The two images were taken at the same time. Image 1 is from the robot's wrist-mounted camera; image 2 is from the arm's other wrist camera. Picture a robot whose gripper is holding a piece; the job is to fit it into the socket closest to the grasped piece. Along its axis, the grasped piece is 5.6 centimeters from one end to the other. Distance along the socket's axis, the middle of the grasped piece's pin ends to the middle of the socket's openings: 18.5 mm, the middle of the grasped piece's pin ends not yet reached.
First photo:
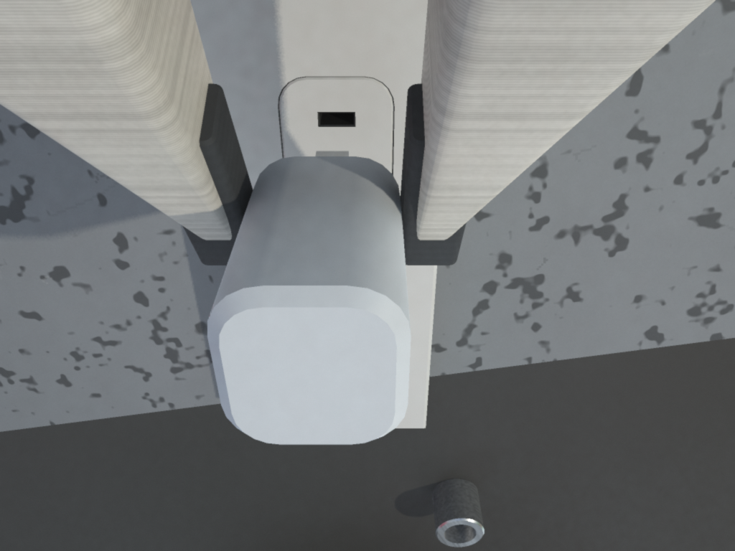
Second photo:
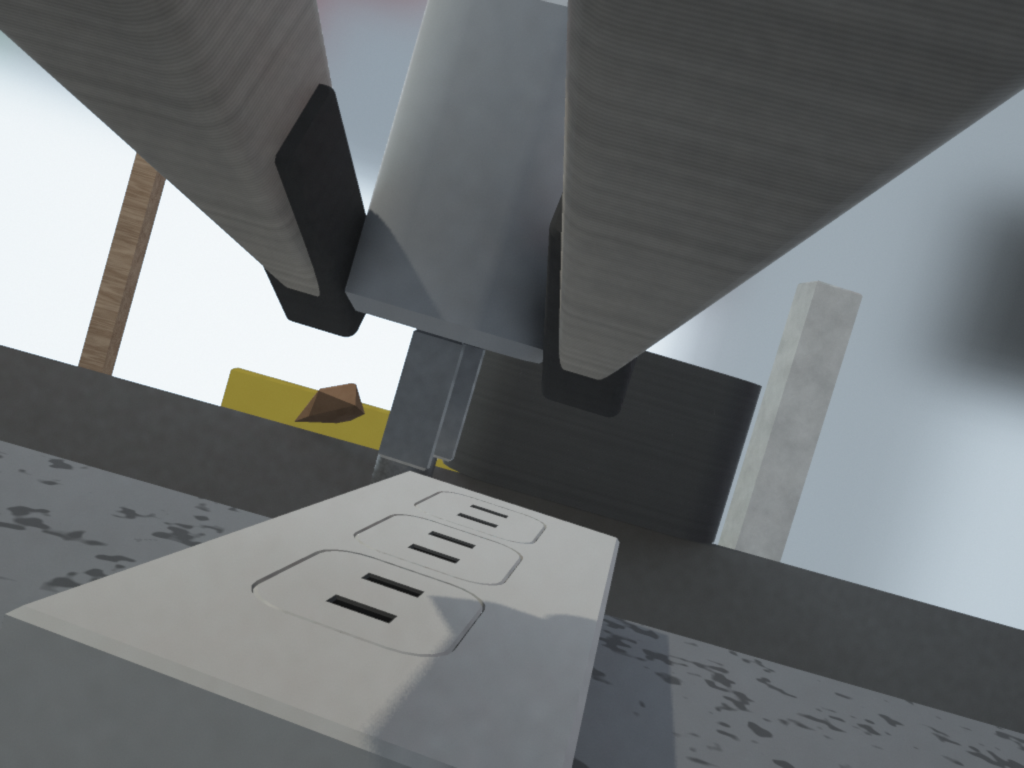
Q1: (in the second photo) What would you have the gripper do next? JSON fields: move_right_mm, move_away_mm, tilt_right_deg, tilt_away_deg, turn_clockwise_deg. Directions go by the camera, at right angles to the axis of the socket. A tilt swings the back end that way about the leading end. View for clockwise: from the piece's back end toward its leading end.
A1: {"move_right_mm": 0.1, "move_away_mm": 0.0, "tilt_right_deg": 0, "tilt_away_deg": 0, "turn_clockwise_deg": 0}
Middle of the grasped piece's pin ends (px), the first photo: (333, 183)
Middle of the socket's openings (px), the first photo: (337, 146)
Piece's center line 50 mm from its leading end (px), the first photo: (314, 348)
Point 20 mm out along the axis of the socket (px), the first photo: (332, 186)
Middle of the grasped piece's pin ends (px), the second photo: (417, 459)
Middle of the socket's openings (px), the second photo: (378, 596)
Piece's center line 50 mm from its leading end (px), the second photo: (527, 79)
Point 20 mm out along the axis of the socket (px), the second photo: (421, 447)
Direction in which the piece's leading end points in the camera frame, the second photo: [-0.28, 0.96, 0.04]
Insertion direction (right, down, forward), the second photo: [-0.28, 0.96, 0.04]
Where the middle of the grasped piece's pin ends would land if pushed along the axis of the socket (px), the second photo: (377, 595)
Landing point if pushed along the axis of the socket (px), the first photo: (338, 146)
